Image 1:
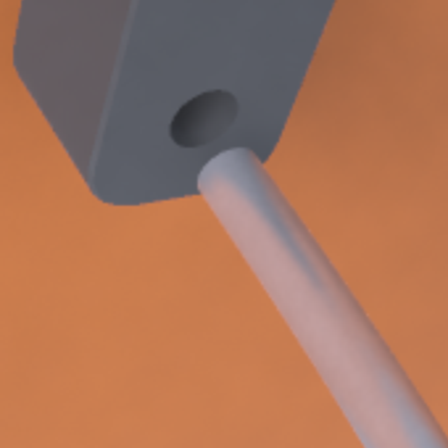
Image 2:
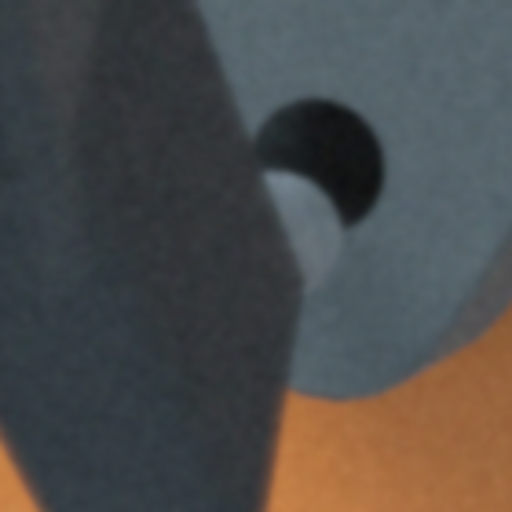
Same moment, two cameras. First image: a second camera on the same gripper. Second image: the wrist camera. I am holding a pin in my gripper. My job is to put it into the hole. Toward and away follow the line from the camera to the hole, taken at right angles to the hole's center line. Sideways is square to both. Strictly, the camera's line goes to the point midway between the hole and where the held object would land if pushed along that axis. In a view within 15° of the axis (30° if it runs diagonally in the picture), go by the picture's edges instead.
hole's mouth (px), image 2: (317,166)
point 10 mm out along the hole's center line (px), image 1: (253,187)
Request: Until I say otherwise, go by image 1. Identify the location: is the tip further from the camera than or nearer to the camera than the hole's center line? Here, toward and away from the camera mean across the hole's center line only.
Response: further
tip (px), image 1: (227,172)
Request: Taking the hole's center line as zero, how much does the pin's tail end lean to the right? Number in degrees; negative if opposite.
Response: 0
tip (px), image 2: (279,235)
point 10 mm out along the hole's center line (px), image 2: (268,179)
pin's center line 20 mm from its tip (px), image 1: (329,321)
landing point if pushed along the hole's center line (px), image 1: (206,142)
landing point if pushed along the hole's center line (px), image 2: (301,227)
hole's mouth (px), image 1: (204,119)
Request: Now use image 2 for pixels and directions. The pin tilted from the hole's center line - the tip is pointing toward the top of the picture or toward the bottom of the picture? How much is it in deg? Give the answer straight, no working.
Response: 0 degrees
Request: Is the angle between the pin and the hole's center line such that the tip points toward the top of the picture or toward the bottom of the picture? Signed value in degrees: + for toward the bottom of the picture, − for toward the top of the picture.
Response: 0
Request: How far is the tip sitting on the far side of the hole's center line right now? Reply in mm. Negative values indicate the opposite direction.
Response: 1.9
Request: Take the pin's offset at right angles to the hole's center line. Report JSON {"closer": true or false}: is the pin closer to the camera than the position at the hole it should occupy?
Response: {"closer": false}
